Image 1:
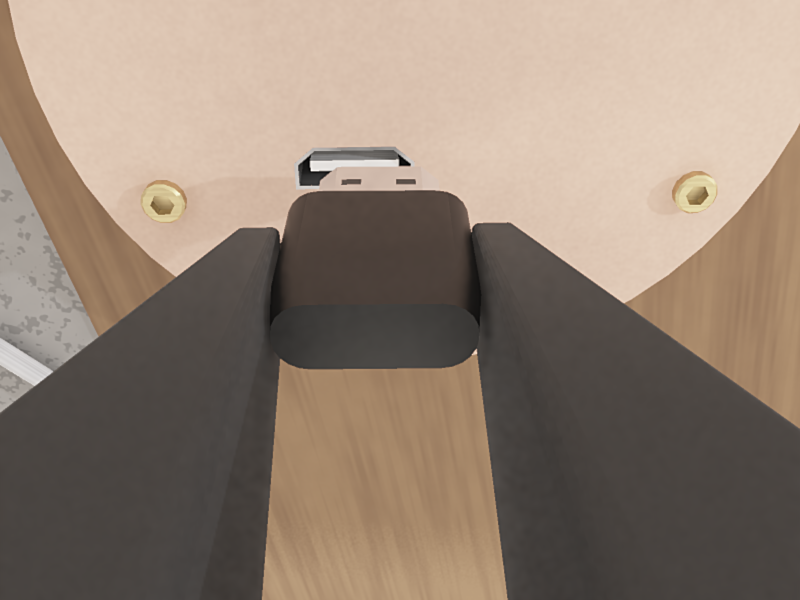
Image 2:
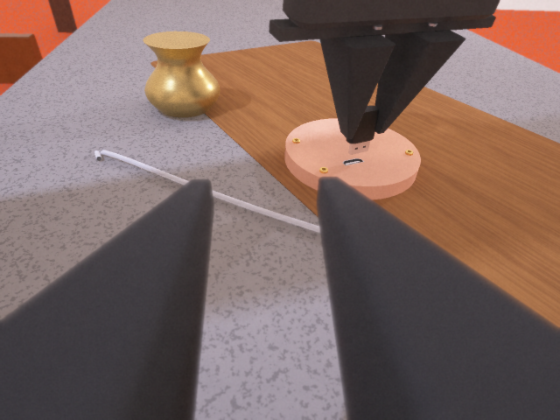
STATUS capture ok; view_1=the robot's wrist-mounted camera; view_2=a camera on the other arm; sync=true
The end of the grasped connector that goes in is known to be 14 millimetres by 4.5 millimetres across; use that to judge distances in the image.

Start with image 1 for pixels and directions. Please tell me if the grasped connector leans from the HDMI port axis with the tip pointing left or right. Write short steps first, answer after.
Tip at (379, 182)
30 mm back along its center line: (374, 337)
If it were straight, that would be at (384, 333)
The difference has a component of 10.0 px left
At about 11.48 px/mm, that's 10.0 / 11.48 = 0.9 mm
Its tail end leans asin(0.9 / 30) = 2° that way, so its tip points right
Final answer: right
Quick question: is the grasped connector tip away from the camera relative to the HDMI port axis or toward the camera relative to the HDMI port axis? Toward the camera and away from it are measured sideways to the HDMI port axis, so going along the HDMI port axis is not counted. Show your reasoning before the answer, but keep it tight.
Image 1: tip at (379, 182), HDMI port at (354, 167)
Image 2: tip at (357, 151), HDMI port at (352, 161)
Let g be the gap along the axis, d the offset away from image 1's camera, and s the offset to the right in image 1
s ≈ 3.1 mm
In image 1 it looks 1.7 mm out along the axis: 0.42 g + 0.91 d - 0.03 s = 1.7
In image 2 it looks 7.0 mm out along the axis: 0.86 g - 0.4 d + 0.3 s = 7.0
Solving: g = 6.6 mm, d = -1.1 mm
Final answer: toward
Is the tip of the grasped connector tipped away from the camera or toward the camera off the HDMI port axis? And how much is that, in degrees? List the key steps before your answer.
If it were straight, the grasped connector would be seen about 26° from end-on
It's seen about 26° from end-on
Its tail end leans 26 - 26 = 0°
Final answer: 0°
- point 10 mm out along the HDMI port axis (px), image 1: (353, 204)
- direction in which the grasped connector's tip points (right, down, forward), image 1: [-0.02, -0.57, 0.82]
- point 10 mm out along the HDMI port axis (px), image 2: (355, 148)
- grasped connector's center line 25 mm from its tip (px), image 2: (364, 116)
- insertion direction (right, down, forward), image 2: [-0.05, 0.78, 0.63]
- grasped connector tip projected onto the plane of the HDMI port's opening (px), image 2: (355, 160)
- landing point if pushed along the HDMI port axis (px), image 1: (378, 160)
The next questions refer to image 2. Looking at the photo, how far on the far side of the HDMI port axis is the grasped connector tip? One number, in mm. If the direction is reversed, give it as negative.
2.7
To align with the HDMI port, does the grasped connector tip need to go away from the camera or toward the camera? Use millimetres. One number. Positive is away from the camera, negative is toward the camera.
-2.7
